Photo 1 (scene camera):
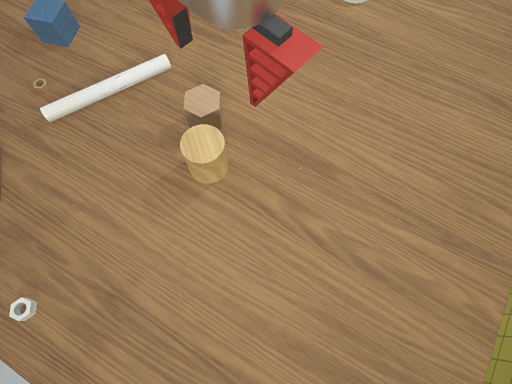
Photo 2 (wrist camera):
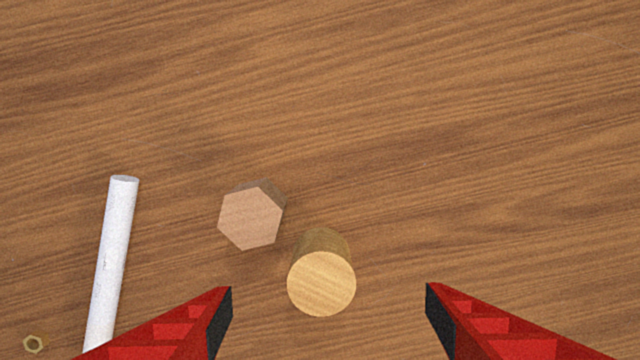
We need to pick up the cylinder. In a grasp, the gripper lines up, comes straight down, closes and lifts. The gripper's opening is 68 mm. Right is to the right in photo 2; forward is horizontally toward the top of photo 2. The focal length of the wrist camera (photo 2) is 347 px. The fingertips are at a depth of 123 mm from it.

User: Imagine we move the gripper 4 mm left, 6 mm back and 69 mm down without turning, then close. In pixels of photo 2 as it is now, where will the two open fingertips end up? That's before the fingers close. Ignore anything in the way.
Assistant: [256, 247] and [379, 245]

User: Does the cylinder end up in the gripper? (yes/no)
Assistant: no
